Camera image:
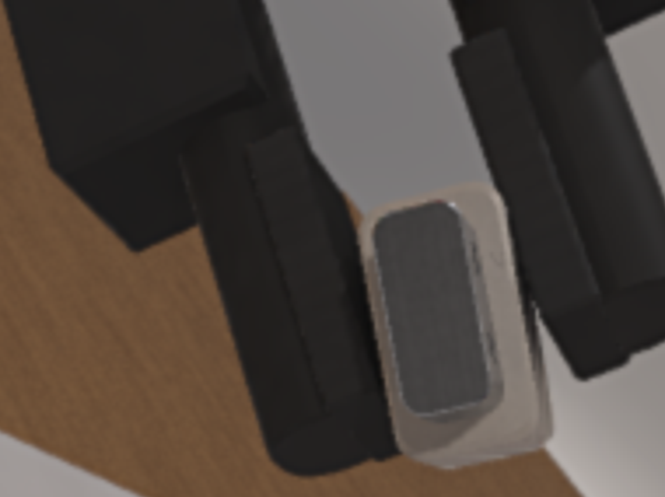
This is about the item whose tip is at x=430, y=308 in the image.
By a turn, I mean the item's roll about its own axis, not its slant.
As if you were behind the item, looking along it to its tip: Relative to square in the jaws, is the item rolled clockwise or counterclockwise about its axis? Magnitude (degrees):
counterclockwise, 9°
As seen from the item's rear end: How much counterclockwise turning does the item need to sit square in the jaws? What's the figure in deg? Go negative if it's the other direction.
-9
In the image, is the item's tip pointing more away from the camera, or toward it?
toward
